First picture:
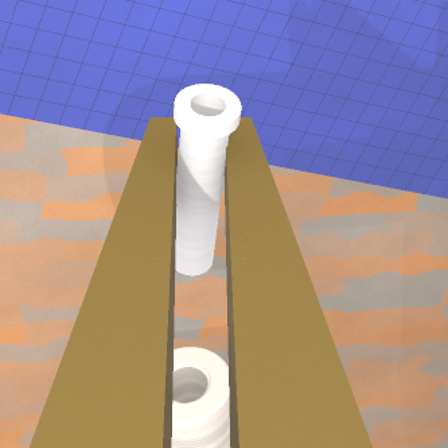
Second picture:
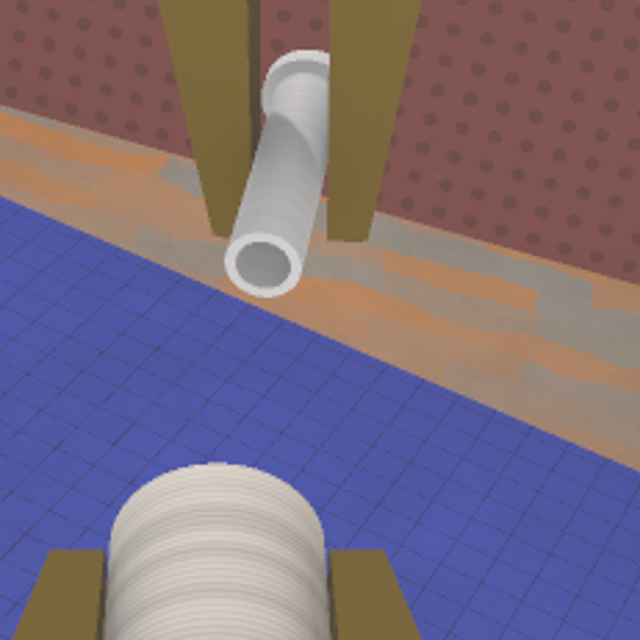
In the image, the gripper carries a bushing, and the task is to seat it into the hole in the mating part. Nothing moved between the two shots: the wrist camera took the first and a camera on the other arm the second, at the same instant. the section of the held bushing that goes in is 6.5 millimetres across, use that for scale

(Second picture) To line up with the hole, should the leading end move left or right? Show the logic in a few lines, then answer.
Leading end at x=263, y=265, hole at x=217, y=545
Gap along the axis ≈ 32.3 mm
Pushed straight in, it lands at x=270, y=506
Its miss has a component of 54.4 px right
Scale that way ≈ 14.01 px/mm
Offset = 54.4 / 14.01 = 3.9 mm
So: left
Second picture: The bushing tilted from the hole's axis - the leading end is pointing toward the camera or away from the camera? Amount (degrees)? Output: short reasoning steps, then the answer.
Leading end at x=263, y=265
20 mm back along its center line: x=296, y=142
If it were straight, that would be at x=259, y=150
The difference has a component of 9.3 px toward the camera
At about 9.66 px/mm, that's 9.3 / 9.66 = 1.0 mm
Its rear end leans asin(1.0 / 20) = 3° that way, so its leading end points away from the camera
So: 3 deg away
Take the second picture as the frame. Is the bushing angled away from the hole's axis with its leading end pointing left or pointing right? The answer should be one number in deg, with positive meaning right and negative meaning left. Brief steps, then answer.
Leading end at x=263, y=265
20 mm back along its center line: x=296, y=142
If it were straight, that would be at x=259, y=150
The difference has a component of 37.0 px right
At about 10.88 px/mm, that's 37.0 / 10.88 = 3.4 mm
Its rear end leans asin(3.4 / 20) = 10° that way, so its leading end points left
So: -10
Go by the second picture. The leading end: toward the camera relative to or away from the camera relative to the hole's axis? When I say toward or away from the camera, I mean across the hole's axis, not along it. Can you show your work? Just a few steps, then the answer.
The second picture: leading end at x=263, y=265, hole at x=217, y=545
The first picture: leading end at x=190, y=258, hole at x=186, y=382
Let g be the gap along the axis, d the offset away from the second picture's camera, and s the offset to the right in the second picture
s ≈ 3.9 mm
In the second picture it looks 23.4 mm out along the axis: 0.64 g - 0.77 d + 0.02 s = 23.4
In the first picture it looks 16.9 mm out along the axis: 0.62 g + 0.78 d - 0.11 s = 16.9
Solving: g = 32.3 mm, d = -3.4 mm
So: toward
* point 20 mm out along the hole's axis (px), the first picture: x=174, y=299
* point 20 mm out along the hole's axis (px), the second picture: x=217, y=385
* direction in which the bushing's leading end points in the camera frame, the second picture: [-0.18, 0.60, -0.78]
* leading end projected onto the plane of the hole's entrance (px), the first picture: x=209, y=398
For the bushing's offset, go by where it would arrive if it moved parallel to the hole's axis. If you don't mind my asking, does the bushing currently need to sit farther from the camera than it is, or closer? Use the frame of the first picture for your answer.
farther
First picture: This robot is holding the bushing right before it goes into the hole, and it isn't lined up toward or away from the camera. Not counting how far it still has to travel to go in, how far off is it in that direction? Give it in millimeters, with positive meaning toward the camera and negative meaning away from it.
+4.0 mm
